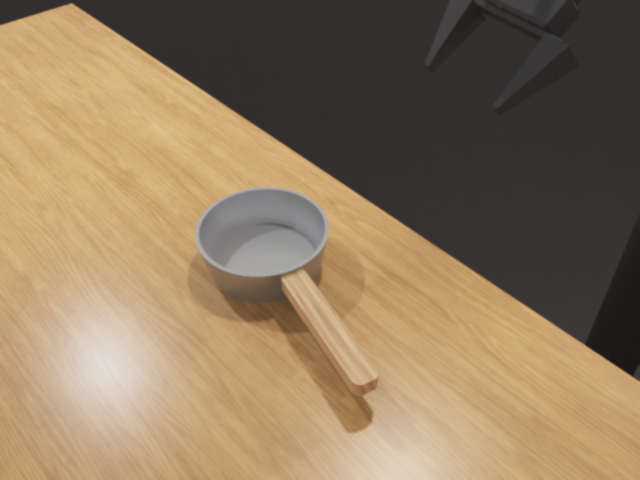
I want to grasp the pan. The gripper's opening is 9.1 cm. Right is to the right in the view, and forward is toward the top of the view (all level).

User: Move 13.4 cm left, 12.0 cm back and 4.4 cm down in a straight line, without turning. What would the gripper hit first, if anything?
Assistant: Nothing
